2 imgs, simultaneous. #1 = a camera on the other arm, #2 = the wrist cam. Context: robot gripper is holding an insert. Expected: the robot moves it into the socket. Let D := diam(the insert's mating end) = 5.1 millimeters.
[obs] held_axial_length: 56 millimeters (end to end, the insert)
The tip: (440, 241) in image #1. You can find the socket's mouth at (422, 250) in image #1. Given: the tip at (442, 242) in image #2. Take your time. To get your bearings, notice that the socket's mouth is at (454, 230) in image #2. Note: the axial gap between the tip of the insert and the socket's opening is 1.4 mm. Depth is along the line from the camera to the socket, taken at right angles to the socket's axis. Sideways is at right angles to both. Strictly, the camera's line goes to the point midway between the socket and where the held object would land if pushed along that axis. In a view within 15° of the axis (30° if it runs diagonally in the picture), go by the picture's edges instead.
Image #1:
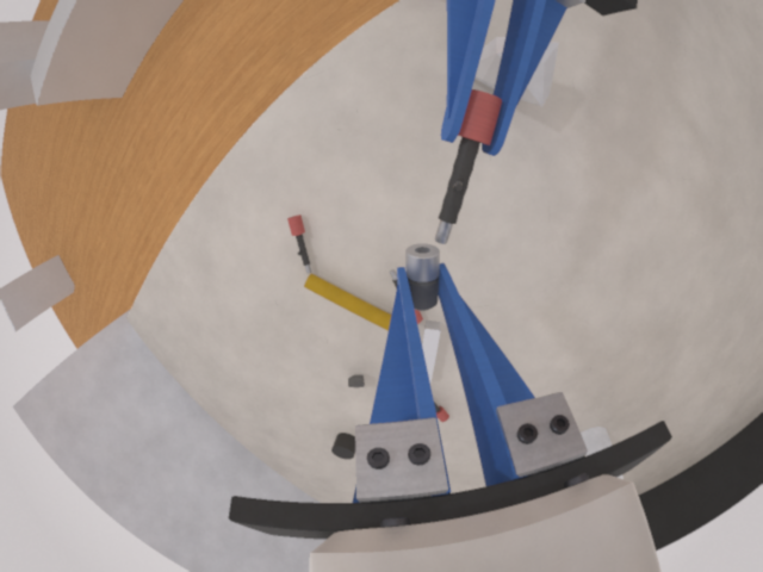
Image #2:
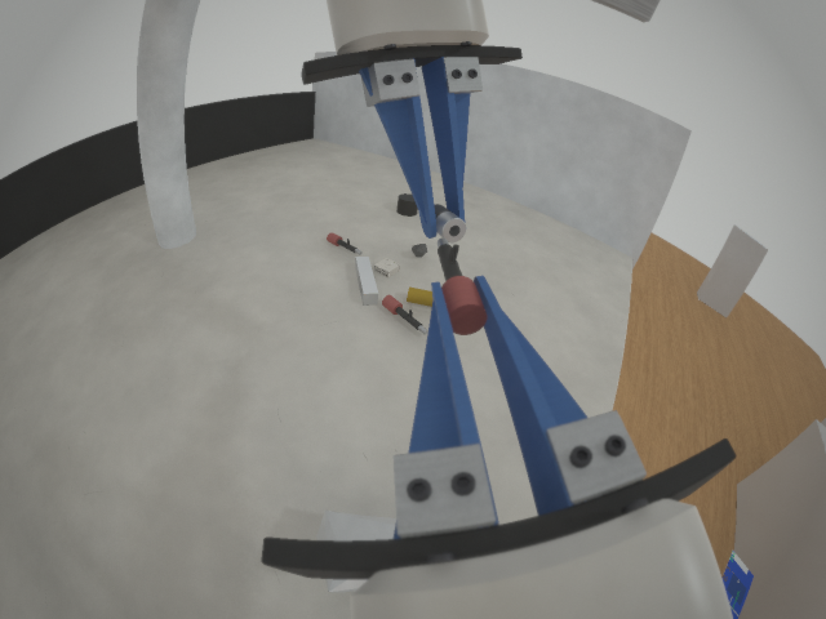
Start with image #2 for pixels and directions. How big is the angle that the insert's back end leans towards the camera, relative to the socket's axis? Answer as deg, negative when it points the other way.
+10

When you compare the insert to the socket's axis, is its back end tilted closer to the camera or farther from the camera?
closer

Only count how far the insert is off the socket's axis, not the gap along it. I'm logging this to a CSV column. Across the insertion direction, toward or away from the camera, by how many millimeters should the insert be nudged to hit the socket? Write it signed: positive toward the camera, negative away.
-2.0

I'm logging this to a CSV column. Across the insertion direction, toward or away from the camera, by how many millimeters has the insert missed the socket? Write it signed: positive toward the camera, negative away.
2.0

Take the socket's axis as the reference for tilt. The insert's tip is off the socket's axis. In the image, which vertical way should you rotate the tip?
Down

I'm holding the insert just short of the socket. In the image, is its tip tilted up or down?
Up
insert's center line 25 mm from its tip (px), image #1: (460, 178)
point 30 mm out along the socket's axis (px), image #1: (421, 167)
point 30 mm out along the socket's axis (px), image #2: (487, 259)
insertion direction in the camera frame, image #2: [-0.34, -0.56, 0.76]
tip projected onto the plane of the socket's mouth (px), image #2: (440, 241)
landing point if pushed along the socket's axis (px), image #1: (440, 245)

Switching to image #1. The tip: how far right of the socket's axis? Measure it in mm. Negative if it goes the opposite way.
+6.6

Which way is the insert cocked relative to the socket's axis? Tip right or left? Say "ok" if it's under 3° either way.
left

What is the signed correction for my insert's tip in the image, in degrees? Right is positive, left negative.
15°
